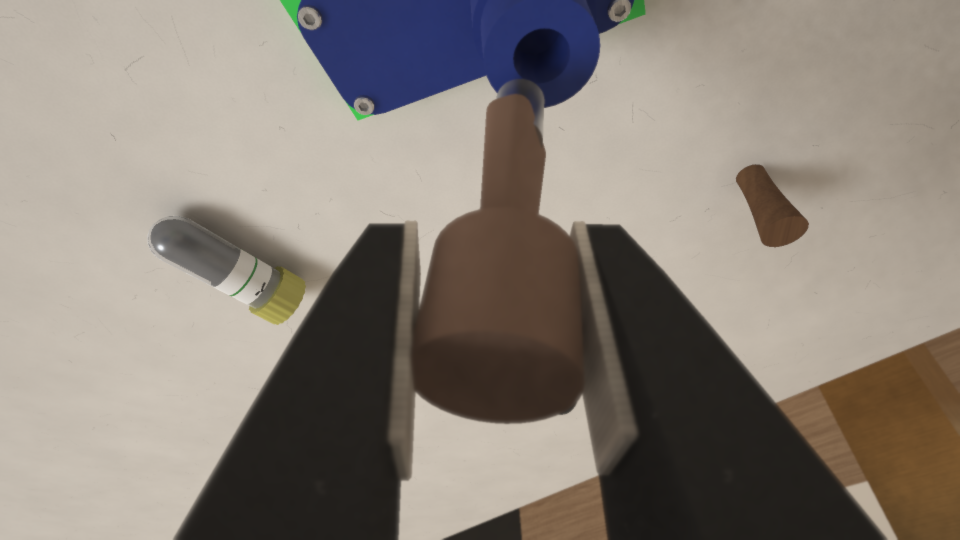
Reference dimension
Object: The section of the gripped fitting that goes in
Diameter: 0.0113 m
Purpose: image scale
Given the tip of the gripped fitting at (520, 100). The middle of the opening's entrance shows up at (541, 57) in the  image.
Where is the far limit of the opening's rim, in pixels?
(546, 82)
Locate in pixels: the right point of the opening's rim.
(569, 49)
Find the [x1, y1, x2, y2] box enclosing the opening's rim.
[513, 28, 569, 83]
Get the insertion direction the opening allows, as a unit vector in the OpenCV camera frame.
[-0.04, -0.76, 0.64]
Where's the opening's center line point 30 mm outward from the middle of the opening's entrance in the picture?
(560, 135)
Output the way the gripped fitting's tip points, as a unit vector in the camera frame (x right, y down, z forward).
[0.10, -0.74, 0.67]
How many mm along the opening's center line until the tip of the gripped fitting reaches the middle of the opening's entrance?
4 mm
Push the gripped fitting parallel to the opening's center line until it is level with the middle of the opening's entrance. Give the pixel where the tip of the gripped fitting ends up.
(518, 92)
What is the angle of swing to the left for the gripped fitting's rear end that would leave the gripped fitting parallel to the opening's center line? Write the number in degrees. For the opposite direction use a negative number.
-7
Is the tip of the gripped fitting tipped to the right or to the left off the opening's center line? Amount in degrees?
7° right
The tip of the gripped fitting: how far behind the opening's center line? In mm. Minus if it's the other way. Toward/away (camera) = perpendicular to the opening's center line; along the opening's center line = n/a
7
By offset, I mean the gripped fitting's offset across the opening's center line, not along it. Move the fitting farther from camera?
No
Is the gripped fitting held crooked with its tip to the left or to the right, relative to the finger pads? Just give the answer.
right
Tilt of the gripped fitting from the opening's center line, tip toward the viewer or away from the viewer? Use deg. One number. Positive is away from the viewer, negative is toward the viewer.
4
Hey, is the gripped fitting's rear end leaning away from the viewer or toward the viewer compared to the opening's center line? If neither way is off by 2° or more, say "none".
toward
